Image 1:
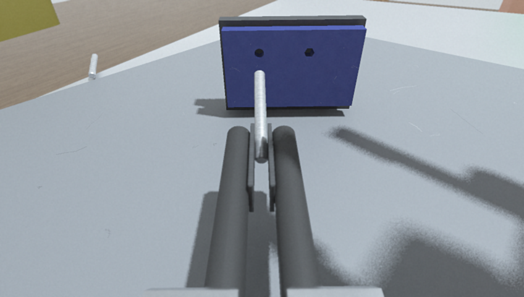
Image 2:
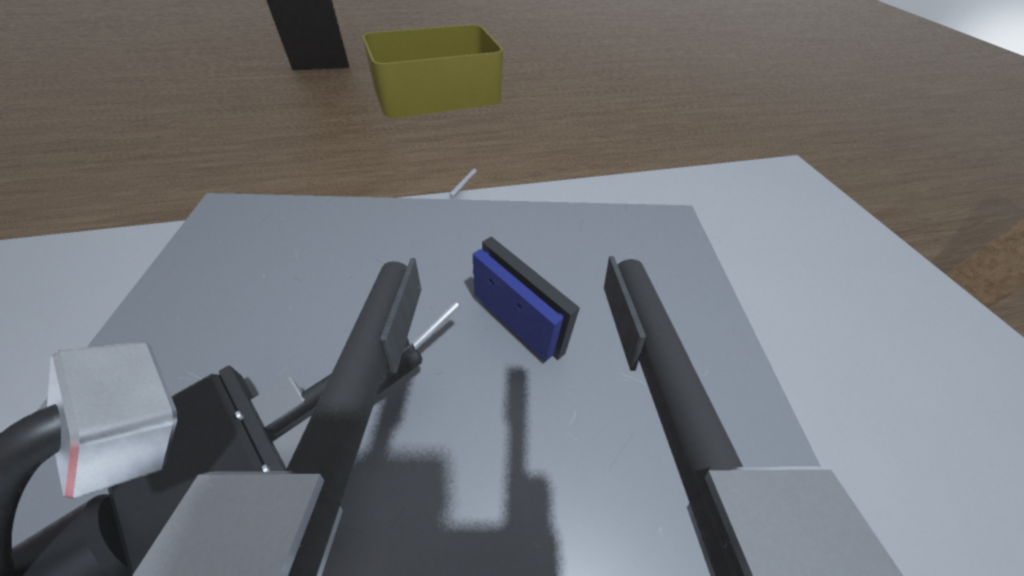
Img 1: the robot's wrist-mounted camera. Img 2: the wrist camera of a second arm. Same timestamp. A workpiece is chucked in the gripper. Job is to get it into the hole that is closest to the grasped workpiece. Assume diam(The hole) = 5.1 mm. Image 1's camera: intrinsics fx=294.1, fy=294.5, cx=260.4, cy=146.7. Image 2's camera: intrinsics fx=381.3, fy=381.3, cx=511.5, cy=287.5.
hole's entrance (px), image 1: [259, 53]
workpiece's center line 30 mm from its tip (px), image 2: [422, 337]
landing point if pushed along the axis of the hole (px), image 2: [491, 281]
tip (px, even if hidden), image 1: [259, 73]
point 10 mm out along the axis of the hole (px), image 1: [259, 60]
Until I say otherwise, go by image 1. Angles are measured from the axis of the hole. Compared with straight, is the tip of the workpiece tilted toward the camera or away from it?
The tip is tilted 19° toward the camera.
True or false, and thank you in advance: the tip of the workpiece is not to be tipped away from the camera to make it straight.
False
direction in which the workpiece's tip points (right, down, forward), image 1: [-0.02, -0.83, 0.56]
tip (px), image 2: [458, 303]
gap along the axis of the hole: 27.5 mm
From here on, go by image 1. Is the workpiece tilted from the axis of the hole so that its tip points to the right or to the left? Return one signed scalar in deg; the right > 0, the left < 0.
0
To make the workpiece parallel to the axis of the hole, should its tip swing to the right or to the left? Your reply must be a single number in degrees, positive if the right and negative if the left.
0
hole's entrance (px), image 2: [491, 282]
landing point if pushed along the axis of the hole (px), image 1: [259, 53]
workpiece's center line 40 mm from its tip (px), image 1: [261, 145]
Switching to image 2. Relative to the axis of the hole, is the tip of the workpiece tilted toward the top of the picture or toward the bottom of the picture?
up
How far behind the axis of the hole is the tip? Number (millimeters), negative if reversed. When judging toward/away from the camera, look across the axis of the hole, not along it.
0.0
